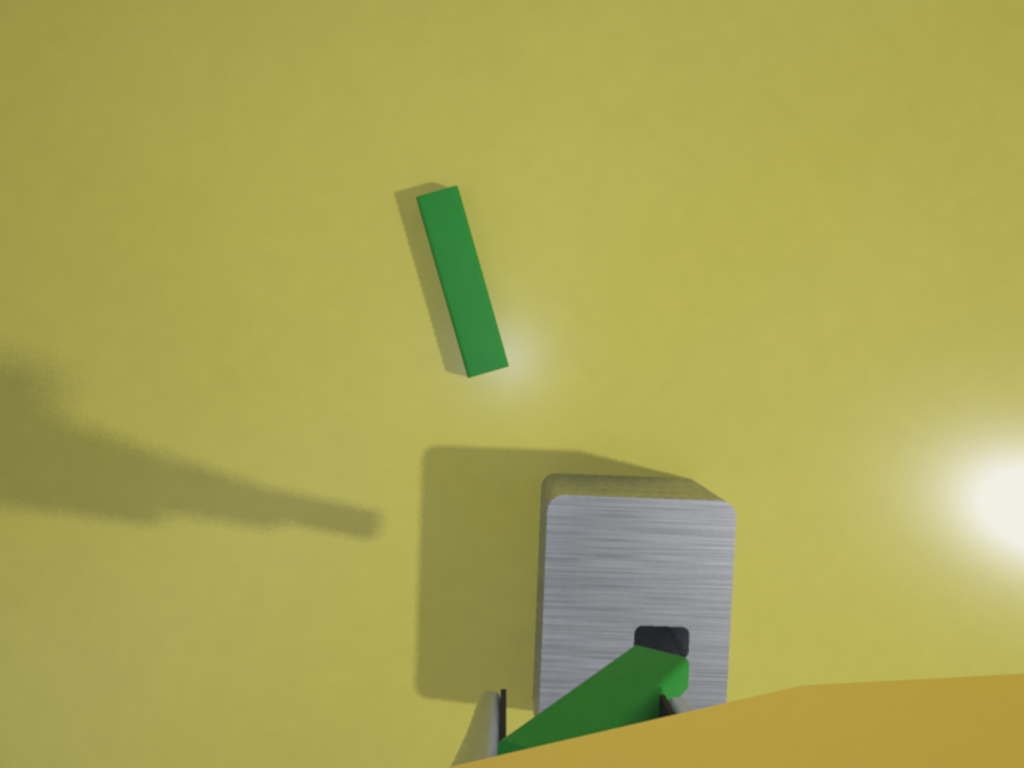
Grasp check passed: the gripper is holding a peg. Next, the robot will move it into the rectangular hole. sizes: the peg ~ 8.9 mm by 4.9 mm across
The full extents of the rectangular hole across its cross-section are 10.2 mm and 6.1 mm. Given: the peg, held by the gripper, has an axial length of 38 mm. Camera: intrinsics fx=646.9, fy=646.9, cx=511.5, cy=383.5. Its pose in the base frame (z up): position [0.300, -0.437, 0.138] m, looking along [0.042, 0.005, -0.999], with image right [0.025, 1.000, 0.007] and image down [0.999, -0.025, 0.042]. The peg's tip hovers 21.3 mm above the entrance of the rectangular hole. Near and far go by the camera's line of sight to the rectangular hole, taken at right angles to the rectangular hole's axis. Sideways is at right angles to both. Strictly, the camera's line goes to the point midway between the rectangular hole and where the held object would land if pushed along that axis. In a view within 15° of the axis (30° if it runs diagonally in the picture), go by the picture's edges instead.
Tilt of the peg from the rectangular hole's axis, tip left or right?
right
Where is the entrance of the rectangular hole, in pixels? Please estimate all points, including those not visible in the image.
(661, 642)
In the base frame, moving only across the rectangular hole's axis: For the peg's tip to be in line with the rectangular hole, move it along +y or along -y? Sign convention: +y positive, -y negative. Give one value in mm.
5.3
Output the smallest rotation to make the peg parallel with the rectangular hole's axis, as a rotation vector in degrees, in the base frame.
[-31, 9, 0]
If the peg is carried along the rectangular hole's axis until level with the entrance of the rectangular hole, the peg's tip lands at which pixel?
(631, 611)
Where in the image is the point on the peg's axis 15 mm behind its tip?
(622, 700)
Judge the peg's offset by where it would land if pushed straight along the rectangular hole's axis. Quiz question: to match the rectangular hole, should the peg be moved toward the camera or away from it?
Away from it
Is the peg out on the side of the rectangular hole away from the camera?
No
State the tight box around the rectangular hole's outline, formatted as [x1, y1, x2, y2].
[633, 625, 689, 659]
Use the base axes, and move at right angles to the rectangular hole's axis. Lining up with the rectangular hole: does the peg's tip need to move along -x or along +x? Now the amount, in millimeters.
5.9 mm +x
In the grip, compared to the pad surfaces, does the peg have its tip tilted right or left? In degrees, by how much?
32° right
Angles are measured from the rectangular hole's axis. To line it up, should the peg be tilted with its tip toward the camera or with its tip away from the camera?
Tilt it 23° with its tip toward the camera.
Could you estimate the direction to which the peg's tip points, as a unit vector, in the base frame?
[0.14, 0.52, -0.84]
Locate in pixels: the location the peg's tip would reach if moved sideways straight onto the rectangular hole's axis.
(695, 704)
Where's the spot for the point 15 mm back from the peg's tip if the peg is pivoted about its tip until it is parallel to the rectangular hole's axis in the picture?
(686, 724)
